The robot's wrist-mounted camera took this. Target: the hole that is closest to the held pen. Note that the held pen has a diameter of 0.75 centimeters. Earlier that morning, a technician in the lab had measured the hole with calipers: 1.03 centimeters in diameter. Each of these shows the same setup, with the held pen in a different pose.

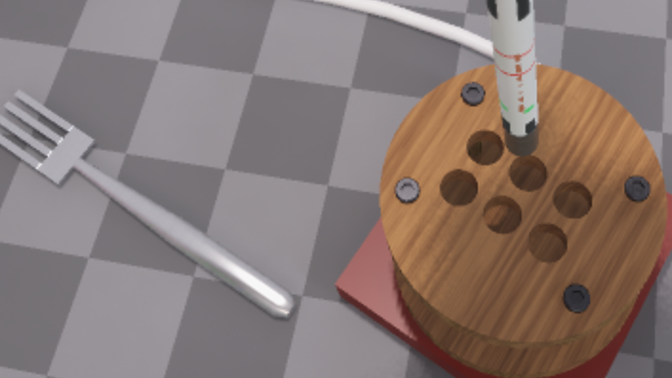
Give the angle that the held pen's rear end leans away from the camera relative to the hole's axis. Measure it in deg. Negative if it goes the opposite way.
-4

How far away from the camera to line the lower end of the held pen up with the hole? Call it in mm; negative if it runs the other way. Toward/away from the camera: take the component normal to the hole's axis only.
-0.5

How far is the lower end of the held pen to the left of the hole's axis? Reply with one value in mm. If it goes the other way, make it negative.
-3.3
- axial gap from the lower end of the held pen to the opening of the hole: 50.1 mm

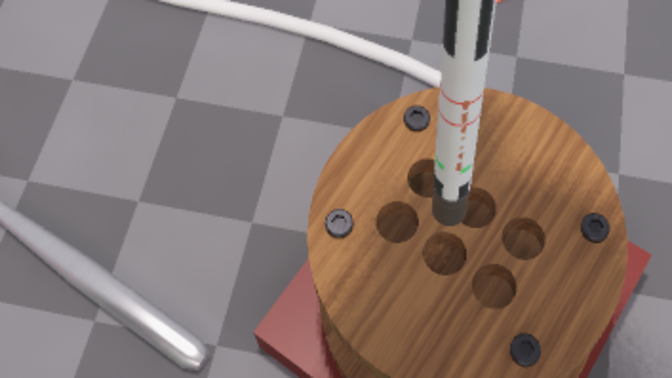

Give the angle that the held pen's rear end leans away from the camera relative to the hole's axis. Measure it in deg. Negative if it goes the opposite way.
0

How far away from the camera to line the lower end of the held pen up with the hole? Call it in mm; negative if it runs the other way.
0.0

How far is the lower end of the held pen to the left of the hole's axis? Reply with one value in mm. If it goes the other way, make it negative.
0.0
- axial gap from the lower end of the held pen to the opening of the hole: 25.9 mm
